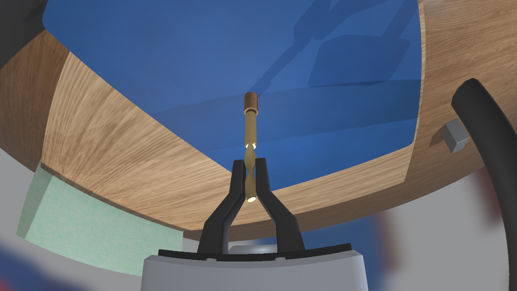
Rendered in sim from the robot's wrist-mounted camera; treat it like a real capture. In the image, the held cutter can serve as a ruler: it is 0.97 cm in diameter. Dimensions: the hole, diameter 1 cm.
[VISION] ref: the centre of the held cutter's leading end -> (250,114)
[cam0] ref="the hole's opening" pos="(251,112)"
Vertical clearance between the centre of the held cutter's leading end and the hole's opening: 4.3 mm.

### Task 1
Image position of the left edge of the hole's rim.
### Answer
(245,112)

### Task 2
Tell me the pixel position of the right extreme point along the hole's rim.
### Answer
(256,112)

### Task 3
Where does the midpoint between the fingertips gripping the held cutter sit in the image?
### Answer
(250,164)

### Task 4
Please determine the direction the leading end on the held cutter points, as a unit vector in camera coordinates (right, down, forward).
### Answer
[-0.03, -0.81, 0.59]

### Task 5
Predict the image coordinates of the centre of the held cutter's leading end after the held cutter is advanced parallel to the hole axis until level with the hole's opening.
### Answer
(250,111)

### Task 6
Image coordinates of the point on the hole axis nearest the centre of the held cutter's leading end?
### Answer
(251,116)

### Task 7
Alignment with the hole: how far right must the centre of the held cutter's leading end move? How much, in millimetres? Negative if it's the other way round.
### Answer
0

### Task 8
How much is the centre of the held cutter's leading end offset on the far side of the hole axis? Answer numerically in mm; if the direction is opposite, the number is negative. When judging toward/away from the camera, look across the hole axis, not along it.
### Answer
-2

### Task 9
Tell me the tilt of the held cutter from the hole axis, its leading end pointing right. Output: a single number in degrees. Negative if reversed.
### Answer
0
